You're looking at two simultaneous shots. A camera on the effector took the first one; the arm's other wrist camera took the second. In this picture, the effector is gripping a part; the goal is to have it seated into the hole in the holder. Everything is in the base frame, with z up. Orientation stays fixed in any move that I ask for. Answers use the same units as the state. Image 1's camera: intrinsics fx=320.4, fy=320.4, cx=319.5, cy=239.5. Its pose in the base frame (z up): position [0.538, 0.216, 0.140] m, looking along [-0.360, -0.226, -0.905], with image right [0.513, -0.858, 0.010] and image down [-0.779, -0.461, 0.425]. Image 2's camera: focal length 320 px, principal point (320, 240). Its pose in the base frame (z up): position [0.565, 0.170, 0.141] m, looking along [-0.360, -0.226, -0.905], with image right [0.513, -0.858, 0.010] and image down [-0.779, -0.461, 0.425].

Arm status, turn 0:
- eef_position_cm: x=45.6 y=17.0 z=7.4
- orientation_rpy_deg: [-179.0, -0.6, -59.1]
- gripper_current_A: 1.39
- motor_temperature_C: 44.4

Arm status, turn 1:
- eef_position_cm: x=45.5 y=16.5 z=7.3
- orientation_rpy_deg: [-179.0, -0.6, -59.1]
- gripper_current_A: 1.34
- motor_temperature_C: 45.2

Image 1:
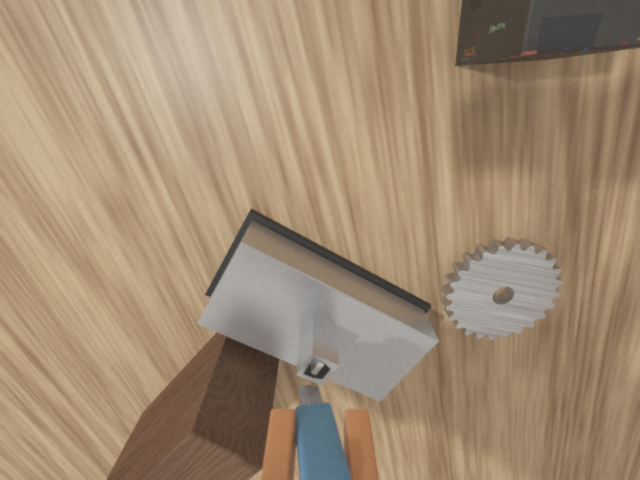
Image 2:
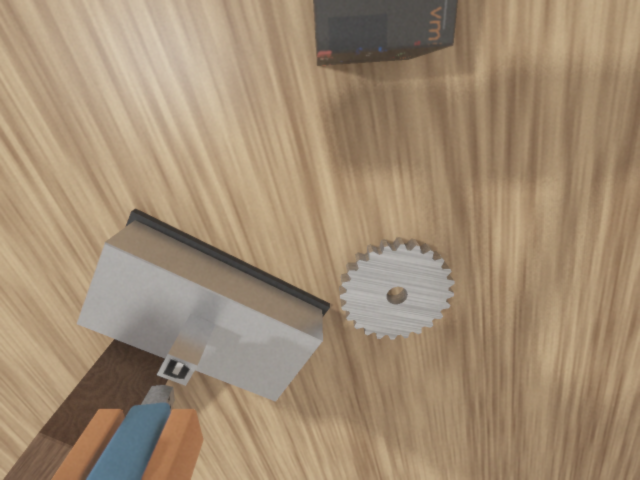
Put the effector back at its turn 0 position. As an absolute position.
x=45.6 y=17.0 z=7.4
